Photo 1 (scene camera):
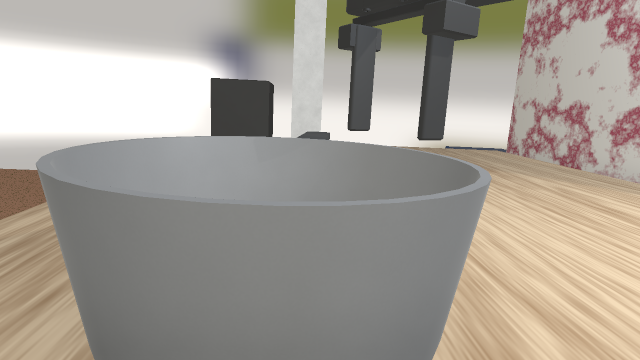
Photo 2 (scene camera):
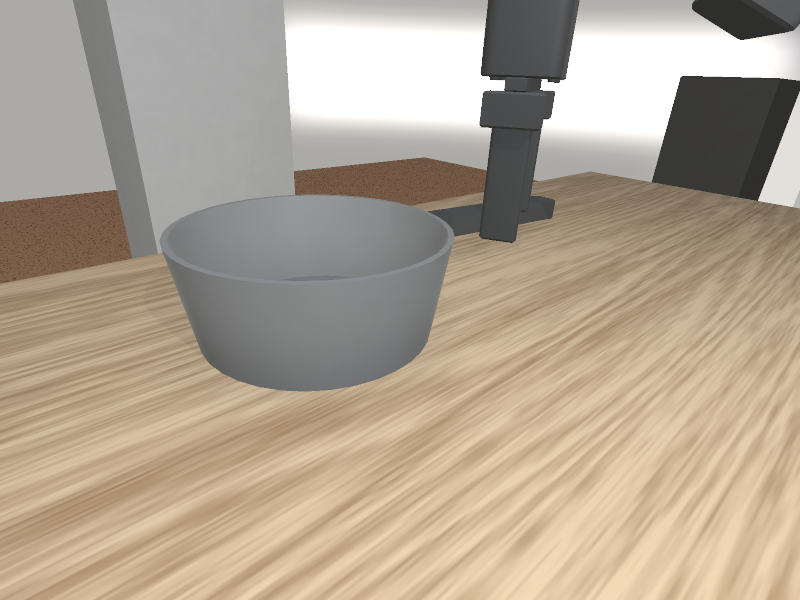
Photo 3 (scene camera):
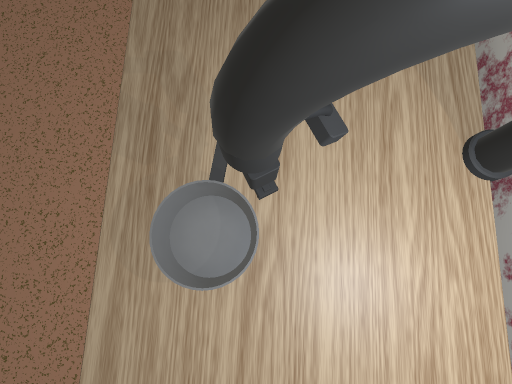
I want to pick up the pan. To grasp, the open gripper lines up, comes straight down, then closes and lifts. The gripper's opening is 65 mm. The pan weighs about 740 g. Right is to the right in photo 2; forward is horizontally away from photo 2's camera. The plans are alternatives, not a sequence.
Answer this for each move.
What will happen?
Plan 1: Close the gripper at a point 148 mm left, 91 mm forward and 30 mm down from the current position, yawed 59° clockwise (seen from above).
The fingers miss it, and close on air.
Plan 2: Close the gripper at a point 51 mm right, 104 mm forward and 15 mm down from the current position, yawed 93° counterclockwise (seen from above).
It swings in the fingers, since they grip too far from its center of mass.
